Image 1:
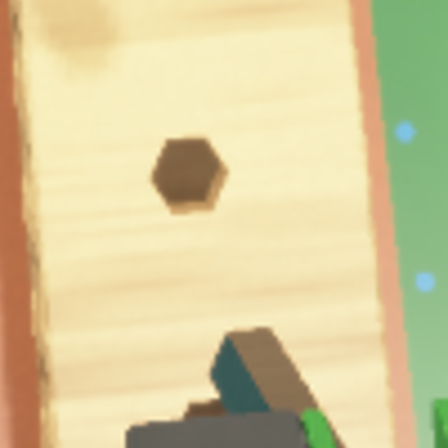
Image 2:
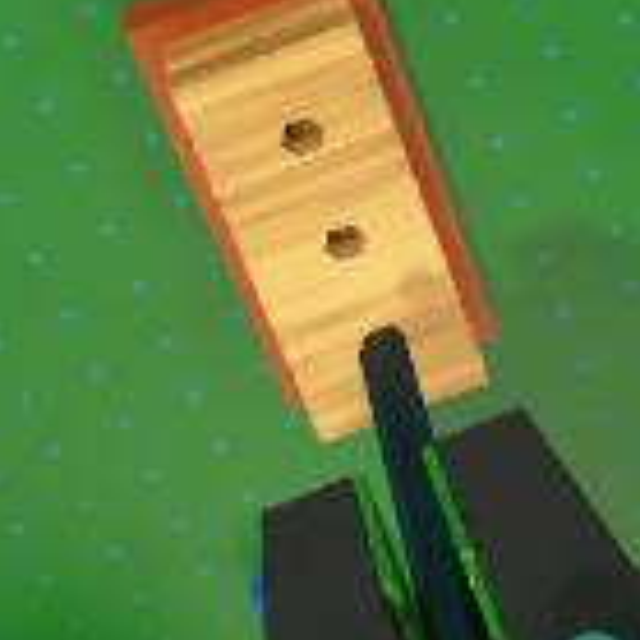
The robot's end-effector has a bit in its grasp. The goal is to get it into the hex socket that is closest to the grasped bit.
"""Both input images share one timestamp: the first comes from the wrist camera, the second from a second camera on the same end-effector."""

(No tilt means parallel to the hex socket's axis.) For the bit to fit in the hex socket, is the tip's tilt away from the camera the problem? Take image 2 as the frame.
Yes

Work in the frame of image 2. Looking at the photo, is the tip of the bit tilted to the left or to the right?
To the right.

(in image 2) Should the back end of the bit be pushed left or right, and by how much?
Right, 2.2°

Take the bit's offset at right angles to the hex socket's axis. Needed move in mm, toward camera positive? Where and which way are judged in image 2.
-6.3 mm

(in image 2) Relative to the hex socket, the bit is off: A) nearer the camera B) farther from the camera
A
